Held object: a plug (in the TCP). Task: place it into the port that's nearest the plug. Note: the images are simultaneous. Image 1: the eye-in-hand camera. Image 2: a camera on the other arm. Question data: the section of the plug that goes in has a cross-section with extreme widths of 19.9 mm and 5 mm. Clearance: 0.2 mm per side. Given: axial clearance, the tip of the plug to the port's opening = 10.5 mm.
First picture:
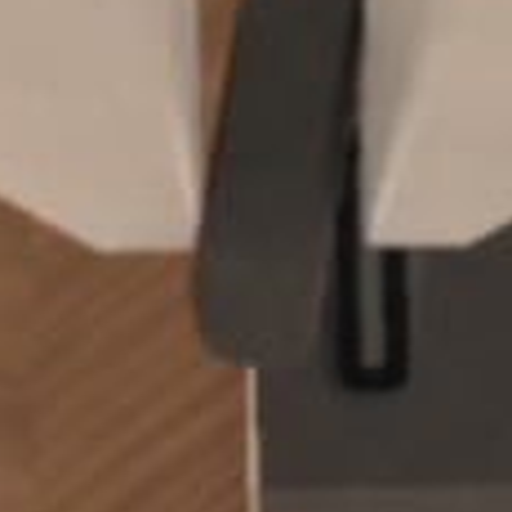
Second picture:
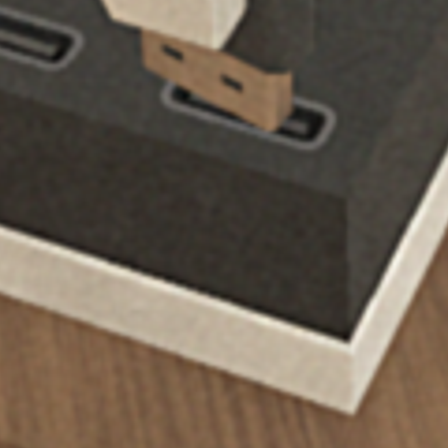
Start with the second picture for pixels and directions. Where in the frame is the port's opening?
[248, 107]
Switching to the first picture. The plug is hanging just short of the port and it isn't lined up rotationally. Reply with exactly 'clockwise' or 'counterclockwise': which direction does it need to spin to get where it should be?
counterclockwise
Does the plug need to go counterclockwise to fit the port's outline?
Yes
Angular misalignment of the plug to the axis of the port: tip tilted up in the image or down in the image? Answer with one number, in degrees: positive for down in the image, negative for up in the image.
-1
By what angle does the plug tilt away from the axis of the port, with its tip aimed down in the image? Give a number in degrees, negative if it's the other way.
-1
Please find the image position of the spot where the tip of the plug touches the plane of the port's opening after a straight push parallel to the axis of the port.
[282, 255]
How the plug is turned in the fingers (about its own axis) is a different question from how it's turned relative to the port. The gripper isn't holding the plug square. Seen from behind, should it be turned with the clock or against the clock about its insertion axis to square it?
It should be turned against the clock.
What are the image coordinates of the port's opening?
[371, 257]
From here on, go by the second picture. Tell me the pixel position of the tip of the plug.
[217, 86]
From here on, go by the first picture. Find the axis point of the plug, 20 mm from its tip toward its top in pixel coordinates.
[283, 138]
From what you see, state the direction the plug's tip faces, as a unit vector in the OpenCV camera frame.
[0.02, 0.02, 1.00]
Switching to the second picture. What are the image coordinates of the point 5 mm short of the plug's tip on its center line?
[215, 58]
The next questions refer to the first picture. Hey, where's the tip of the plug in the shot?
[283, 218]
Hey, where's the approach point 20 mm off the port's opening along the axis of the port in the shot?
[386, 184]
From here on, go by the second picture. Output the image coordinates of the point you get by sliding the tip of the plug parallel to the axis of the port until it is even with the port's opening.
[222, 144]
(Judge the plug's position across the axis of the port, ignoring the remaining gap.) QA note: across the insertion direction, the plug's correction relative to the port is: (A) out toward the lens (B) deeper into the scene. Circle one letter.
B
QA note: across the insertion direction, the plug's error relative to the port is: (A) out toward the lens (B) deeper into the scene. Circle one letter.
A
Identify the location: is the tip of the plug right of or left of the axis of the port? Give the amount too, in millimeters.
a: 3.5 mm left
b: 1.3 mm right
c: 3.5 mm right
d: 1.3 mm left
a
